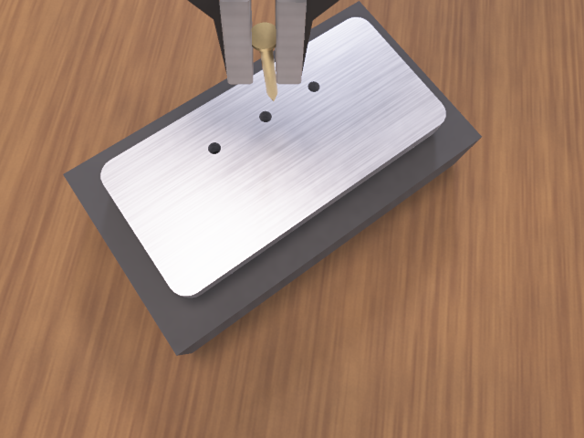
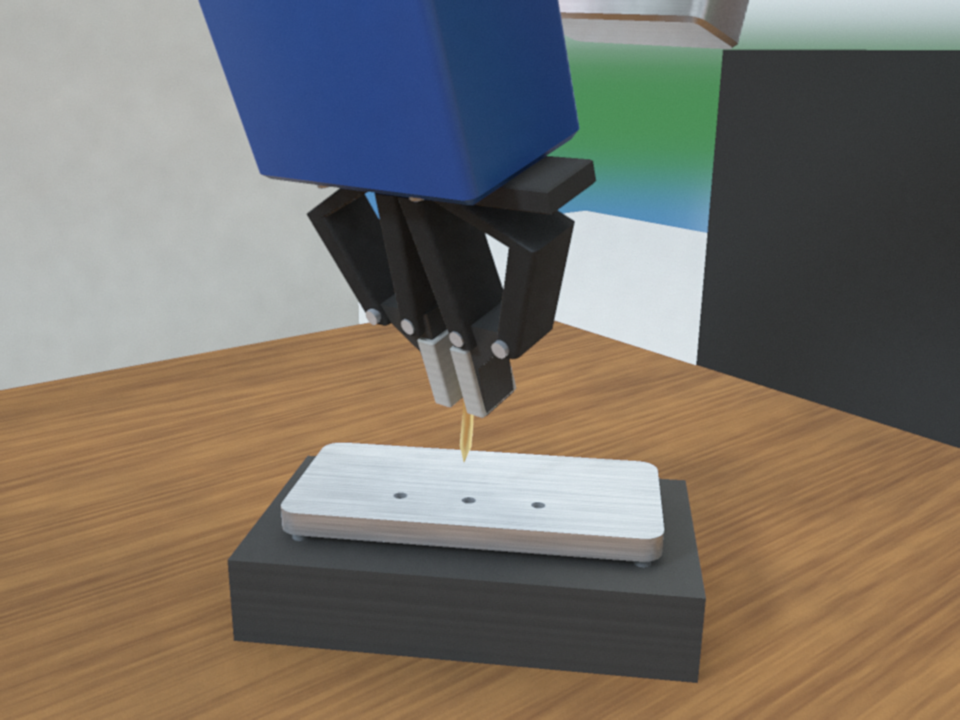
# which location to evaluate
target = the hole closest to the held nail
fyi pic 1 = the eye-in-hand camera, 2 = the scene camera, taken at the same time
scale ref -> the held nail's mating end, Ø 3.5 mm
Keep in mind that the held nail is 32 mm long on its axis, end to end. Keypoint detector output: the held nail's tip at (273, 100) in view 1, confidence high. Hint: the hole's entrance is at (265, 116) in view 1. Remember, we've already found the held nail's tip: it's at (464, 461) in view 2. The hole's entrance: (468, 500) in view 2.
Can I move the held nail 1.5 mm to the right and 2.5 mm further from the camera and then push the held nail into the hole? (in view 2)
No. That move goes the wrong way. Swing the held nail's back end 4.3° to the left, pivoting on its lower end. Shift the held nail 1.5 mm to the right and 2.5 mm nearer to the camera. Then slide it straight in.
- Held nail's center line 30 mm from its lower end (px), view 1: (264, 40)
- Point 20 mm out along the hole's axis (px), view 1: (264, 83)
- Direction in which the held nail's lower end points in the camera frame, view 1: [0.03, 0.24, 0.97]
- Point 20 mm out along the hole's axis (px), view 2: (469, 439)
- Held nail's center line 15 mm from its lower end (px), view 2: (468, 416)
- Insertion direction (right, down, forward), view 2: [-0.01, 0.95, 0.31]
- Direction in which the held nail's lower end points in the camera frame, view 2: [-0.09, 0.94, 0.33]
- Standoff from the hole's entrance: 11.6 mm
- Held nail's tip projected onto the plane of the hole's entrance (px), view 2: (463, 496)
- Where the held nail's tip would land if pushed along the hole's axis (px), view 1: (273, 118)
